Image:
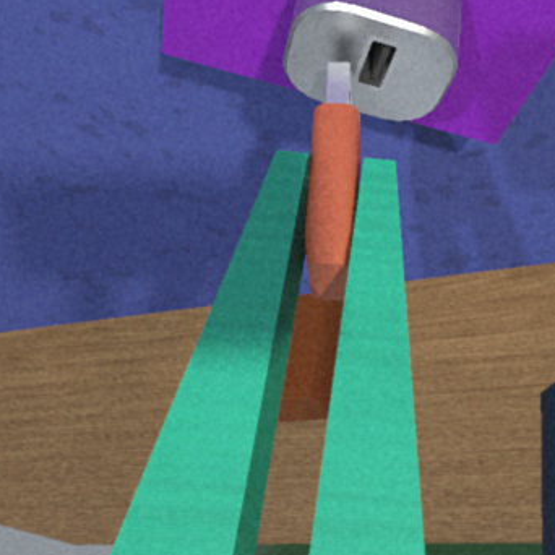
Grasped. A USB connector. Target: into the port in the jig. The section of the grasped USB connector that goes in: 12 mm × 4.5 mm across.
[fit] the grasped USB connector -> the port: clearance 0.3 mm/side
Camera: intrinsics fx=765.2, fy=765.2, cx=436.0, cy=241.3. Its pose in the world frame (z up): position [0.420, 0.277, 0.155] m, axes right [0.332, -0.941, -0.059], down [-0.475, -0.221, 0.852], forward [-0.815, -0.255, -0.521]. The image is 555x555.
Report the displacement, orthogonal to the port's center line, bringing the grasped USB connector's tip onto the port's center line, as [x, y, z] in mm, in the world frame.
[3.6, -6.2, 0.0]
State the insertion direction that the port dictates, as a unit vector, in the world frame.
[0.00, 0.00, -1.00]
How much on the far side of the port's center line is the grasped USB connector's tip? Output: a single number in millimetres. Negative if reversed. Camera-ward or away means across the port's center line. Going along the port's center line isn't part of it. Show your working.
Tip at [340, 82], port at [376, 64]
Gap along the axis ≈ 4.1 mm
Pushed straight in, it lands at [342, 67]
Its miss has a component of 9.0 px away from the camera
Scale that way ≈ 3.45 px/mm
Offset = 9.0 / 3.45 = 2.6 mm
Answer: +2.6
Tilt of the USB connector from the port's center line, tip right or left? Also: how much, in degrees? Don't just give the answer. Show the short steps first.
Tip at [340, 82]
30 mm back along its center line: [334, 206]
If it were straight, that would be at [319, 205]
The difference has a component of 14.5 px right
At about 5.55 px/mm, that's 14.5 / 5.55 = 2.6 mm
Its tail end leans asin(2.6 / 30) = 5° that way, so its tip points left
Answer: Left, 5°
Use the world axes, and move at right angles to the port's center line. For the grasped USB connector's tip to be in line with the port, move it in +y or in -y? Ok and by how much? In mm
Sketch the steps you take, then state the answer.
Move right ≈ 6.7 mm, along [0.15, -0.99, 0.00]
Move away from the camera ≈ -2.6 mm, along [-0.99, -0.15, 0.00]
y: 6.7 × -0.99 + -2.6 × -0.15 = -6.2 mm
Answer: -y, 6.2 mm
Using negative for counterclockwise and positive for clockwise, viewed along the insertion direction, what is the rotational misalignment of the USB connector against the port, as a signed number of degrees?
-15°
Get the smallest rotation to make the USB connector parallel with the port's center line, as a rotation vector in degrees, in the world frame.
[-5, -1, 0]
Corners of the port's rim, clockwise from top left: [372, 39], [397, 47], [380, 88], [356, 81]
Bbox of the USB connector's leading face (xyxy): [327, 61, 352, 103]
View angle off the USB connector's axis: 48°
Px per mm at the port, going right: 4.9
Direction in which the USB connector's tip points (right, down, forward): [-0.03, -0.86, 0.51]
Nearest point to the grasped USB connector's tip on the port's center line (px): [374, 79]
